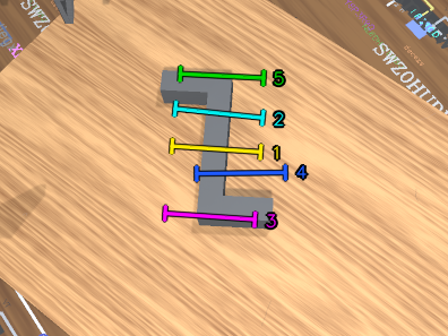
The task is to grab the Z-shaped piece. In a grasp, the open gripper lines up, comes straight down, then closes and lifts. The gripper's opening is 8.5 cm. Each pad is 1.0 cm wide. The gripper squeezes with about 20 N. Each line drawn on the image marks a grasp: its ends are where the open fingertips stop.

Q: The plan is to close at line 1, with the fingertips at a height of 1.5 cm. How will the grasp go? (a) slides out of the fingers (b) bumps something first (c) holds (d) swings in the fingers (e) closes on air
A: c
